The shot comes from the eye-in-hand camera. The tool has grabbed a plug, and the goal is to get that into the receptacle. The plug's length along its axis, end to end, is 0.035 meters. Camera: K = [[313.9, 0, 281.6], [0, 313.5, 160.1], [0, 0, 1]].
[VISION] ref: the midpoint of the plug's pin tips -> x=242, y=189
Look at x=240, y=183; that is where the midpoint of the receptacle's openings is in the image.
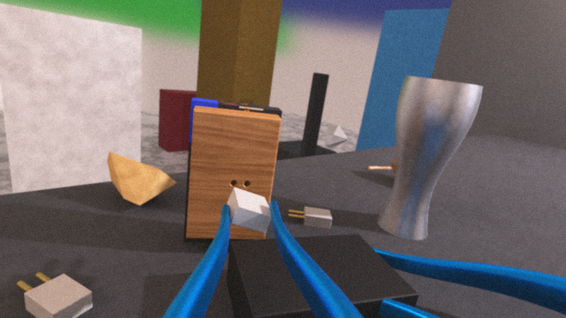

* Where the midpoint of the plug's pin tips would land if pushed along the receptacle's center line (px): x=240, y=178
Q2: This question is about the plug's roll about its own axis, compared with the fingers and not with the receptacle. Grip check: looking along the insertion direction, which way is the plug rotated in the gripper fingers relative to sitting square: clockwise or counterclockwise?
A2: Clockwise
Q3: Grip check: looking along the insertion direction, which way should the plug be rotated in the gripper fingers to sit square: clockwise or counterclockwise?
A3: Counterclockwise
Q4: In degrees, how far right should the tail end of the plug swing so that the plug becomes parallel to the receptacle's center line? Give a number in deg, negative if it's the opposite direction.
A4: -3.4
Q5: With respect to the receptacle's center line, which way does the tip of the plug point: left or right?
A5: Left
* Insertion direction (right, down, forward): [-0.18, -0.31, 0.93]
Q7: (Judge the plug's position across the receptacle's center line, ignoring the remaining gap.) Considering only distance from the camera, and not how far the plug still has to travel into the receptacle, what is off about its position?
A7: It is too close to the camera
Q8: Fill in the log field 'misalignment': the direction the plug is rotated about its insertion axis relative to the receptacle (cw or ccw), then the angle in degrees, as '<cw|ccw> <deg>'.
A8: cw 17.3
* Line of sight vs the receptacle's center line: 22.6°
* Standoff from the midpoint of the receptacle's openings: 16.6 mm
